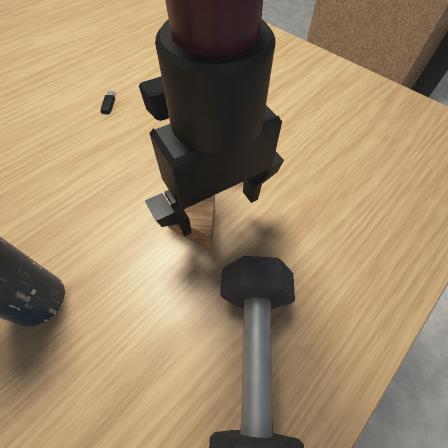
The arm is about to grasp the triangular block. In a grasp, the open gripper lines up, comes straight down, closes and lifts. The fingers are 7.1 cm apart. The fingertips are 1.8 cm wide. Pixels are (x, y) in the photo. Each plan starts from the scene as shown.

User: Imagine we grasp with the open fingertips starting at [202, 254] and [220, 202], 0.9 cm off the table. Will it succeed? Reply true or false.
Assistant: true

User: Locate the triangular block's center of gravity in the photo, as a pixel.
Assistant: [197, 222]

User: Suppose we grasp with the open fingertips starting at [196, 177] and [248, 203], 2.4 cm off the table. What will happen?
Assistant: The fingers miss it, and close on air.

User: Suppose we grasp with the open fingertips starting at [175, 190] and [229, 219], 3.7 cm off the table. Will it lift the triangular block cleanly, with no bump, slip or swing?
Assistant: No
